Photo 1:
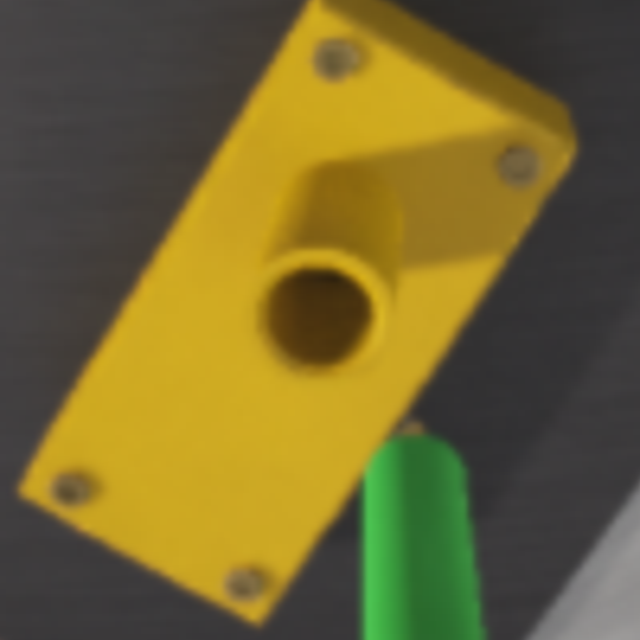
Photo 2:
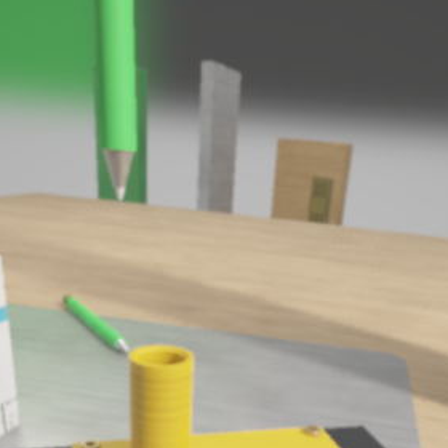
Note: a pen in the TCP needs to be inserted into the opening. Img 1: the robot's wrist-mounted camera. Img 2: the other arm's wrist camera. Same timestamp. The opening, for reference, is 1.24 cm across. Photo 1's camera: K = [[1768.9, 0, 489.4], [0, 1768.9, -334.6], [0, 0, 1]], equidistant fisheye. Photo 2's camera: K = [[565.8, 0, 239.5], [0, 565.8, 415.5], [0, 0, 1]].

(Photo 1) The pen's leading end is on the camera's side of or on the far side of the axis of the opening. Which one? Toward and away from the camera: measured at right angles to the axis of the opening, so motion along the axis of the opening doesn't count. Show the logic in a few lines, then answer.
Photo 1: leading end at (411, 423), opening at (319, 319)
Photo 2: leading end at (119, 200), opening at (161, 355)
Let g be the gap along the axis, d the offset away from photo 1's camera, and s the offset to the right in photo 1
s ≈ 10.0 mm
In photo 1 it looks 7.9 mm out along the axis: 0.37 g + 0.93 d - 0.06 s = 7.9
In photo 2 it looks 36.5 mm out along the axis: 0.94 g + 0.19 d + 0.28 s = 36.5
Solving: g = 37.0 mm, d = -5.6 mm
So: camera's side
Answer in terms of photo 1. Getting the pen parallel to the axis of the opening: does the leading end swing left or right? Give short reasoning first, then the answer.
Leading end at (411, 423)
30 mm back along its center line: (421, 591)
If it were straight, that would be at (405, 587)
The difference has a component of 16.6 px right
At about 13.67 px/mm, that's 16.6 / 13.67 = 1.2 mm
Its rear end leans asin(1.2 / 30) = 2° that way, so its leading end points left
So: right
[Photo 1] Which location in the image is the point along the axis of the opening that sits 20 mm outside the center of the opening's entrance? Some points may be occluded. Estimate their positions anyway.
(306, 391)
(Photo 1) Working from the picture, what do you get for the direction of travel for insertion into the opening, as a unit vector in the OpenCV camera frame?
[-0.03, 0.00, 1.00]
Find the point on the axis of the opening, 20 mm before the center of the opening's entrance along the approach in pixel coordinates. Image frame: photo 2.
(162, 278)
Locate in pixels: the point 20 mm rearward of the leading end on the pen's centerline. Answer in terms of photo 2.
(116, 104)
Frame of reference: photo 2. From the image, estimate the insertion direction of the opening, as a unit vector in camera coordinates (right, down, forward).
[-0.07, 0.90, 0.43]
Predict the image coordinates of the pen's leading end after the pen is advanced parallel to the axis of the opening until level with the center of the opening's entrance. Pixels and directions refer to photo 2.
(122, 347)
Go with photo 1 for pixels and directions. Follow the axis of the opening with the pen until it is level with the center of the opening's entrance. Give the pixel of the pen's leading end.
(416, 283)
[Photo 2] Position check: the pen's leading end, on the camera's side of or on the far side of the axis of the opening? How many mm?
5.7 mm to the far side
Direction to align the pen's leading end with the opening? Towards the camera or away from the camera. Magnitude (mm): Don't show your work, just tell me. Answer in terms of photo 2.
5.7 mm towards
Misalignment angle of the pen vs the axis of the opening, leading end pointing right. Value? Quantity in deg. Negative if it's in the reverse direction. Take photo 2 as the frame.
+1
